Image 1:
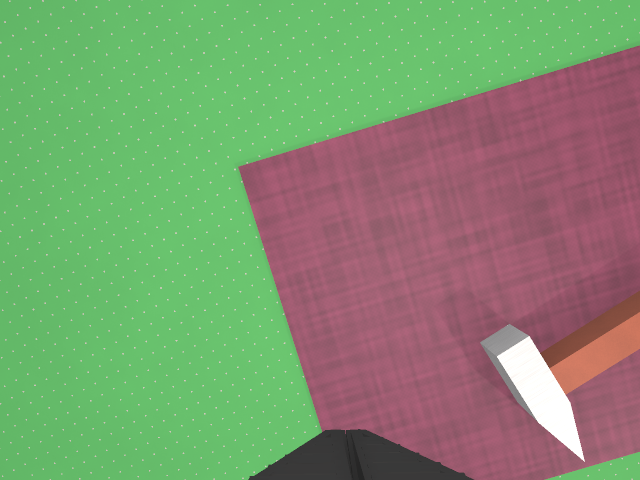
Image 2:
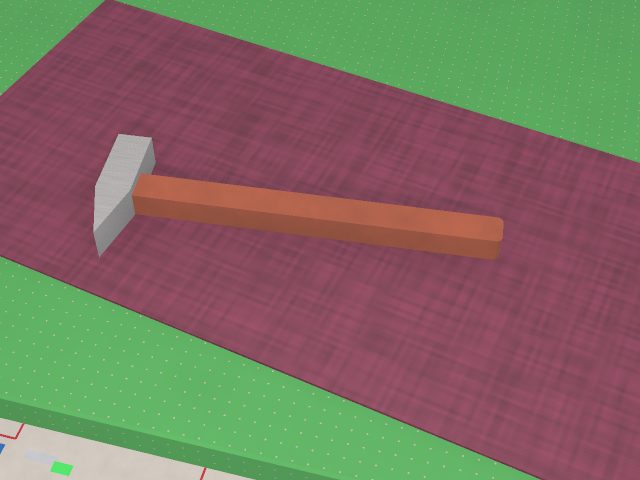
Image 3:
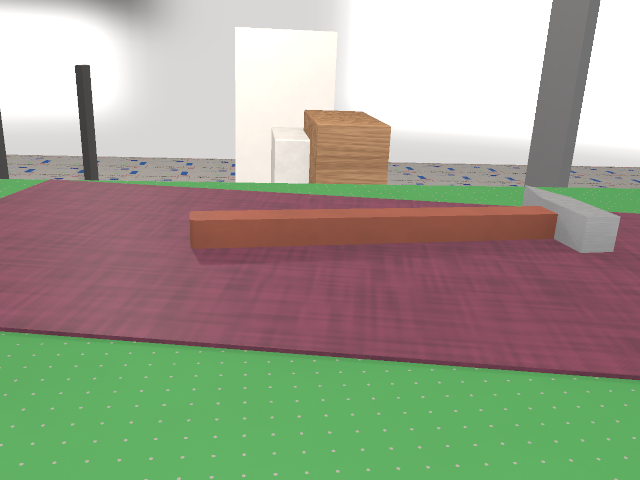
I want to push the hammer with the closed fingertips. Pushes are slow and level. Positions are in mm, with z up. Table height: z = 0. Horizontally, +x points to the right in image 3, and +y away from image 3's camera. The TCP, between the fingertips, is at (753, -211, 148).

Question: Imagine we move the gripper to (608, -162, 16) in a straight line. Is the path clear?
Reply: Yes.
